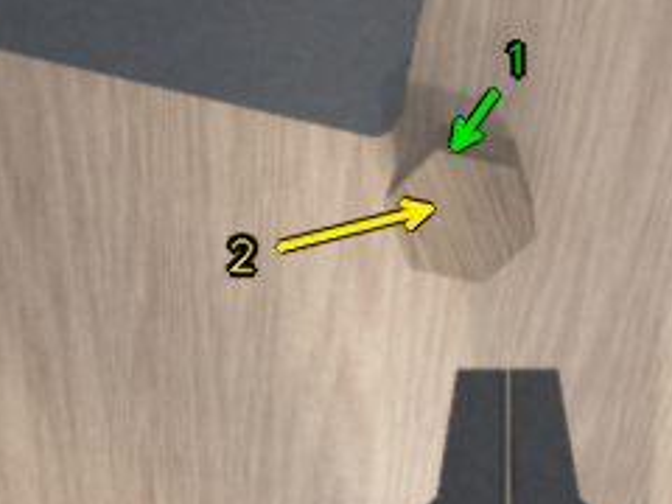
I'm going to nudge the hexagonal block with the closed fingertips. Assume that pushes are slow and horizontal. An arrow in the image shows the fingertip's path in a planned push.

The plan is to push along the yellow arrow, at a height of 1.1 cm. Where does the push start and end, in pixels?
From (281, 246) to (428, 209)

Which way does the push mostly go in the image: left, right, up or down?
right

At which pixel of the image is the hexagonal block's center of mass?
(462, 203)

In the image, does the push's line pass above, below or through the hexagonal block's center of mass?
Through it

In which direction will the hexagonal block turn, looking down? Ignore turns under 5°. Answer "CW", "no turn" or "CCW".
no turn
